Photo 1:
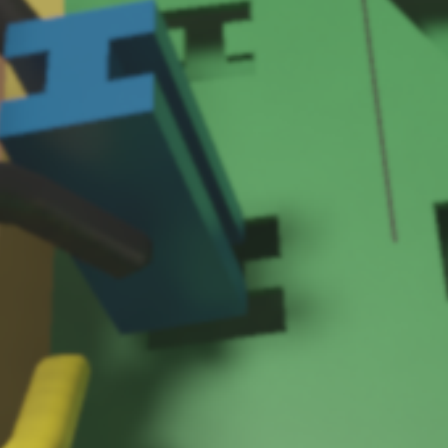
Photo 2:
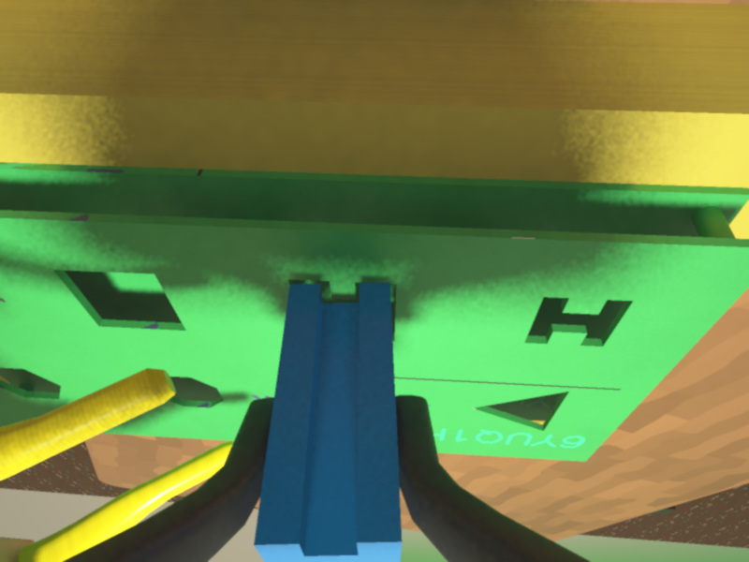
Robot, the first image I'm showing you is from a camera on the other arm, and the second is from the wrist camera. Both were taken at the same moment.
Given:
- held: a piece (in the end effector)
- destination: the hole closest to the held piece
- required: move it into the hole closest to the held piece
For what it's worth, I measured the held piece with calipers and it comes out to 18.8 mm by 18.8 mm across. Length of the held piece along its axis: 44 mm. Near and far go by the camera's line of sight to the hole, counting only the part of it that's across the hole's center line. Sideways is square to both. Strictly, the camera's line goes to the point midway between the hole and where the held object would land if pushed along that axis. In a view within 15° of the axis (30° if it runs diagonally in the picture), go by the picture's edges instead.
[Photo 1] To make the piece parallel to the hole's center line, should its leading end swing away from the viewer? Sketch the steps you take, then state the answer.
Leading end at [183, 272]
30 mm back along its center line: [117, 143]
If it were straight, that would be at [133, 154]
The difference has a component of 17.7 px away from the viewer
At about 6.08 px/mm, that's 17.7 / 6.08 = 2.9 mm
Its back end leans asin(2.9 / 30) = 6° that way, so its leading end points toward the viewer
Answer: Yes
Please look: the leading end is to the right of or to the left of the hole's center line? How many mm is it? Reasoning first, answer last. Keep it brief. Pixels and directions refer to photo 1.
Leading end at [183, 272], hole at [213, 280]
Gap along the axis ≈ 3.2 mm
Pushed straight in, it lands at [188, 283]
Its miss has a component of 24.4 px to the left
Scale that way ≈ 6.68 px/mm
Offset = 24.4 / 6.68 = 3.7 mm
Answer: Left, 3.7 mm
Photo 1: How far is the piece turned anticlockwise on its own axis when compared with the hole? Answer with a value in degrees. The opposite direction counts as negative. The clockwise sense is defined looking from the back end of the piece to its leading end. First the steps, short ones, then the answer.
Across its leading end, its midline runs from [122, 283] to [245, 262]
Matched to the hole, that would run from [122, 283] to [245, 262]
So it's rolled about 0°
Answer: 0
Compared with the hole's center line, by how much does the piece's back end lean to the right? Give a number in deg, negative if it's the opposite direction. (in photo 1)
-3
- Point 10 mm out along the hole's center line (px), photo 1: [199, 245]
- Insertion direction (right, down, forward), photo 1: [0.05, 0.51, 0.86]
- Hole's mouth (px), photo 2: [345, 312]
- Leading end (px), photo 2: [343, 314]
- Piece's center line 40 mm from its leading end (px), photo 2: [334, 529]
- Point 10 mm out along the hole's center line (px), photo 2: [340, 354]
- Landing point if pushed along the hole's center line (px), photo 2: [344, 301]
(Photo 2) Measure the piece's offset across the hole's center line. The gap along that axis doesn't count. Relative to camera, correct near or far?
Far
